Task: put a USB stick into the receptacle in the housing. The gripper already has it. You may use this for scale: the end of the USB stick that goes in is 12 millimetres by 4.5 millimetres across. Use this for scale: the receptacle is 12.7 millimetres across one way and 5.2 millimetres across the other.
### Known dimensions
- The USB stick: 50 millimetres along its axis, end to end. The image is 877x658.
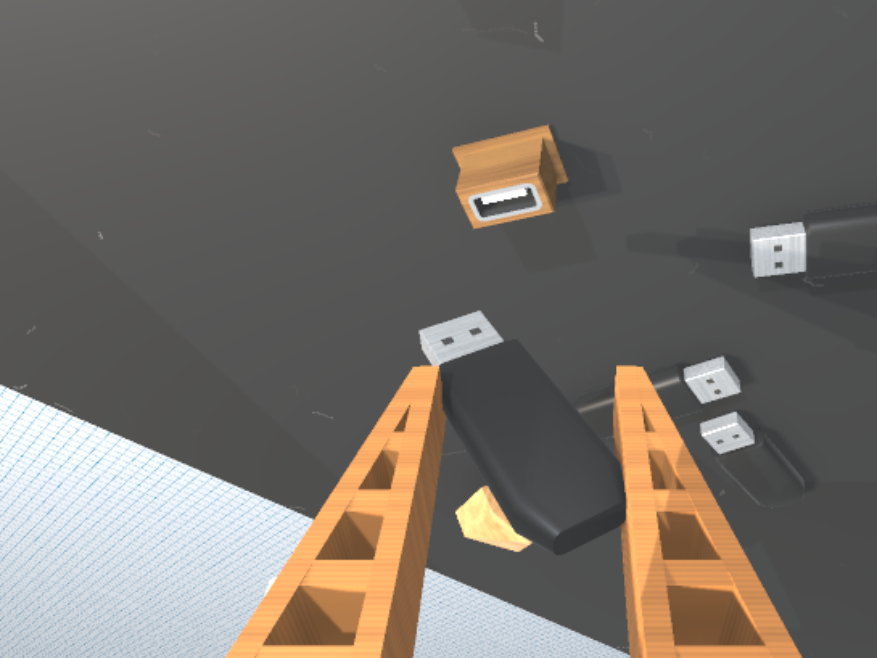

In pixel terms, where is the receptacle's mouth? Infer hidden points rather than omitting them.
(505, 202)

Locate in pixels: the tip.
(451, 329)

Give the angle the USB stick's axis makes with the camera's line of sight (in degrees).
40°

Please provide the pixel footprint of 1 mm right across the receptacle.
4.8

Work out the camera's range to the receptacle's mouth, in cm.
15.2 cm

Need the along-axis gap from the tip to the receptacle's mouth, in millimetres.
29.8 mm

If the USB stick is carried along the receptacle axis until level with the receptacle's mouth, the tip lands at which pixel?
(472, 225)

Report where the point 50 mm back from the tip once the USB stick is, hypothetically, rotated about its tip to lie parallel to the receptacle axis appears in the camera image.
(392, 609)

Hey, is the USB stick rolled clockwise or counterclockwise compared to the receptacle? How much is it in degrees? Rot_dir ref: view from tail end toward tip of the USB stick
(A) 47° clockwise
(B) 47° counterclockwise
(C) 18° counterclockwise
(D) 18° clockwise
D

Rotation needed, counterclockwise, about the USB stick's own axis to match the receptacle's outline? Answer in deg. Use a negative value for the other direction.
18

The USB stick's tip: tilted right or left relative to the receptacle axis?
left

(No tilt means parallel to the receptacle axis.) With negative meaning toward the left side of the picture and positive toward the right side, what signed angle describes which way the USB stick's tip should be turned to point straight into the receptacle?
+28°

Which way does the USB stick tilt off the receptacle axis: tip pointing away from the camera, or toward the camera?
away

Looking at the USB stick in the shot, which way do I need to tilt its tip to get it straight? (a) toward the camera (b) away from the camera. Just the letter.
a

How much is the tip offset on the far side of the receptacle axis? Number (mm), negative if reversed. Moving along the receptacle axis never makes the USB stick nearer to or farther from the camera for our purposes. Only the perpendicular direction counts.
7.9

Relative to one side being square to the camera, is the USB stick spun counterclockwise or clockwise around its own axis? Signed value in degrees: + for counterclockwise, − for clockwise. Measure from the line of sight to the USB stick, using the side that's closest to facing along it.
-22

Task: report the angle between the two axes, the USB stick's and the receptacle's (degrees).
33°
